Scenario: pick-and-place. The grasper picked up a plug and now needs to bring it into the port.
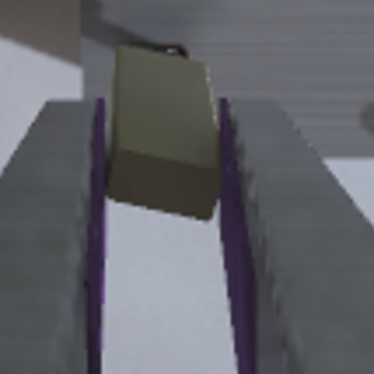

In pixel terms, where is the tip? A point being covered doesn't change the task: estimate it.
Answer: (156, 56)
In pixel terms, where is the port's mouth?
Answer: (155, 55)
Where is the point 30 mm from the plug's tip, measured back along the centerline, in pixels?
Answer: (161, 146)
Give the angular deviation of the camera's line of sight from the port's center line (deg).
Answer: 27°
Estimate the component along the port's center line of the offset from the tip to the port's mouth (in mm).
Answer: 0.3 mm
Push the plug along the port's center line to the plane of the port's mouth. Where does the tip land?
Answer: (156, 55)
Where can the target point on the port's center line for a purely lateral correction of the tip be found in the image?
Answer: (155, 56)
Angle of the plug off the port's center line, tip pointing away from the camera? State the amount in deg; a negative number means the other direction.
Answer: 6
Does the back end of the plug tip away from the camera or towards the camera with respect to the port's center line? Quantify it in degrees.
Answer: towards, 6°
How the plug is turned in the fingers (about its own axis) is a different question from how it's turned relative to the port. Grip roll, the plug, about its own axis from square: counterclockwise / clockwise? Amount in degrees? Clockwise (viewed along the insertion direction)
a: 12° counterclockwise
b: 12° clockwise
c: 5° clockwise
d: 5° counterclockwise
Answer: b
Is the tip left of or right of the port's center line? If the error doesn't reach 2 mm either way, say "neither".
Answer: neither
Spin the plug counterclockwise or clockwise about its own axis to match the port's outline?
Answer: counterclockwise
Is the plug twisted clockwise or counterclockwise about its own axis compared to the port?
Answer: clockwise
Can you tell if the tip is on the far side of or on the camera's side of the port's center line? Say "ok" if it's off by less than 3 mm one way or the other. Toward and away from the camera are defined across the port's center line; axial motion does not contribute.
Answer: ok
